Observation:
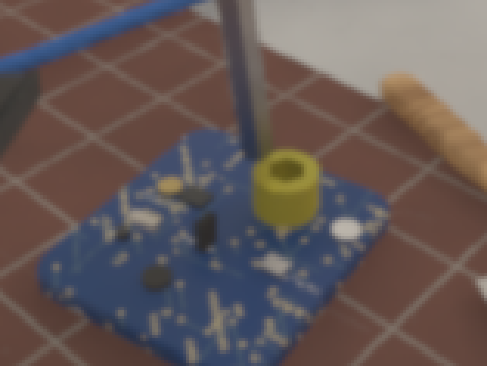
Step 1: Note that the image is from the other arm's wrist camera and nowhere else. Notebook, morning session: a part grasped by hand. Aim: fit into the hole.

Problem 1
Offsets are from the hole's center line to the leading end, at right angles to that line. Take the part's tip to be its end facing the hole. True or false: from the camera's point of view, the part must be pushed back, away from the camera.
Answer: False

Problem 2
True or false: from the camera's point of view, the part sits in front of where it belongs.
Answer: False

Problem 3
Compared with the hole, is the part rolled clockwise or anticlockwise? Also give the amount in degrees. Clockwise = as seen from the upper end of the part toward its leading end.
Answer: Unclear from this view: somewhere between 9.0° clockwise and 23.0° anticlockwise. A closer look or another angle would help.

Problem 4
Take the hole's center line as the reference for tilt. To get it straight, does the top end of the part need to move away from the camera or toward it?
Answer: Away

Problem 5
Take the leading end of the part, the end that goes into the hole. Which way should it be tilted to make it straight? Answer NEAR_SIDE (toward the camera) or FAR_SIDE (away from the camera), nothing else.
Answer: NEAR_SIDE

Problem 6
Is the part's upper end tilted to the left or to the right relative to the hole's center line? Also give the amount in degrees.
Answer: 5.5° left

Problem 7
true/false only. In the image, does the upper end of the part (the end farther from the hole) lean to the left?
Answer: true

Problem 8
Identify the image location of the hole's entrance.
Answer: [286, 170]

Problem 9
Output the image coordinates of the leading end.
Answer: [257, 151]

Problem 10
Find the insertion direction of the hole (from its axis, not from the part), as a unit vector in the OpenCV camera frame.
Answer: [-0.01, 0.85, 0.53]

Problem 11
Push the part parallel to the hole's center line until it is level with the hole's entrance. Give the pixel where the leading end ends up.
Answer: [257, 161]

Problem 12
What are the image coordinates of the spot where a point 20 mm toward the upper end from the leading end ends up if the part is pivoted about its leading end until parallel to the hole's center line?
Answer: [256, 85]
